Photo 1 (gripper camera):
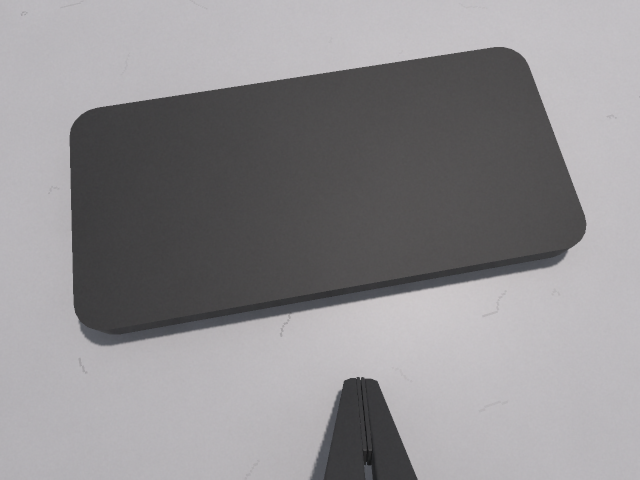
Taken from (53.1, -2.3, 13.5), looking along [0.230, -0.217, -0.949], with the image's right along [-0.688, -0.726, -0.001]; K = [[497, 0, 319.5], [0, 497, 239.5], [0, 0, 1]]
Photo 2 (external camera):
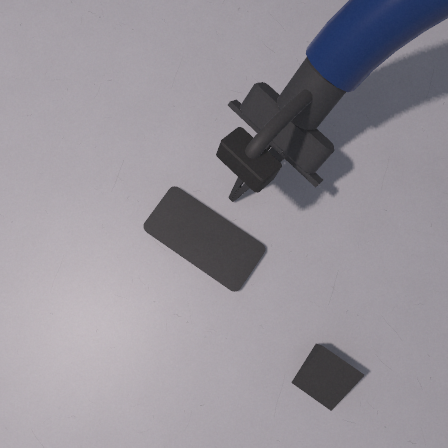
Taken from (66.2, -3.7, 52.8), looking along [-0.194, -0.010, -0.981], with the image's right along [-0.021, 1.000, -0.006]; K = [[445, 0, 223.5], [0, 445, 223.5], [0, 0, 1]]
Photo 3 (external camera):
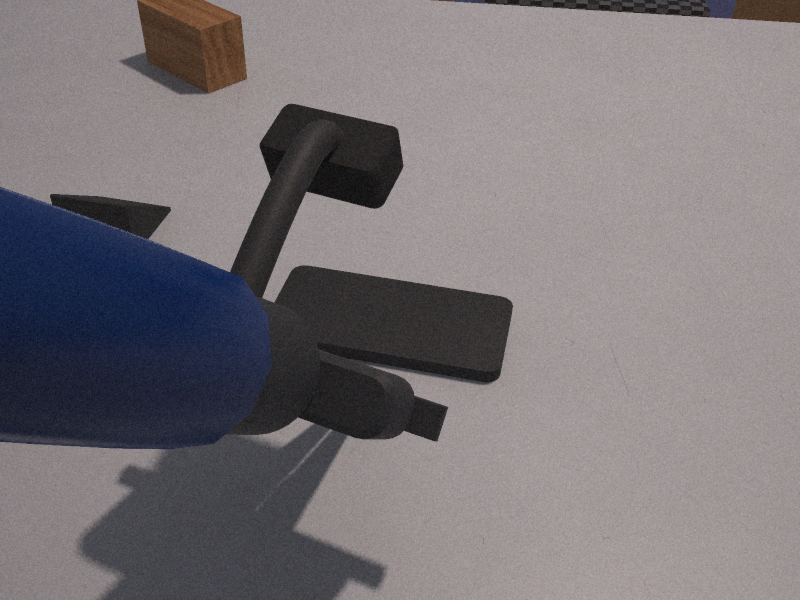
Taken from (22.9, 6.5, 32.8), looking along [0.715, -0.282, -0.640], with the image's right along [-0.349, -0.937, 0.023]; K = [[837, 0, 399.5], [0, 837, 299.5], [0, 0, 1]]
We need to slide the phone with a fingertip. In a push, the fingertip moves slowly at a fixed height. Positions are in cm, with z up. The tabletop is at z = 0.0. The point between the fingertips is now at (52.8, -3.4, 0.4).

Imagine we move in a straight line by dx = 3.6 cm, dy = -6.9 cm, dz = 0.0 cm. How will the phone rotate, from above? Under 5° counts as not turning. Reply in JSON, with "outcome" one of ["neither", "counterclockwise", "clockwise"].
{"outcome": "counterclockwise"}
